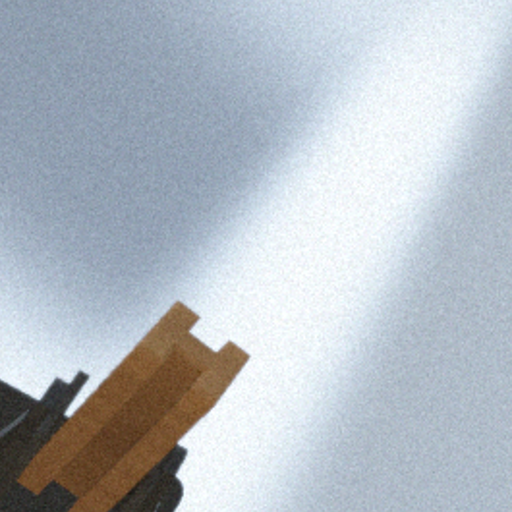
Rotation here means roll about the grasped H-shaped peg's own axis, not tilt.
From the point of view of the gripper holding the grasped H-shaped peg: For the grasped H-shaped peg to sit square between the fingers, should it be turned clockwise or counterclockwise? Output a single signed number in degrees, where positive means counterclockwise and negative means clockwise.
-5

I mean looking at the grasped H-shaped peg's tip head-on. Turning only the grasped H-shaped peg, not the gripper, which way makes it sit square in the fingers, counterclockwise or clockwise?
Counterclockwise
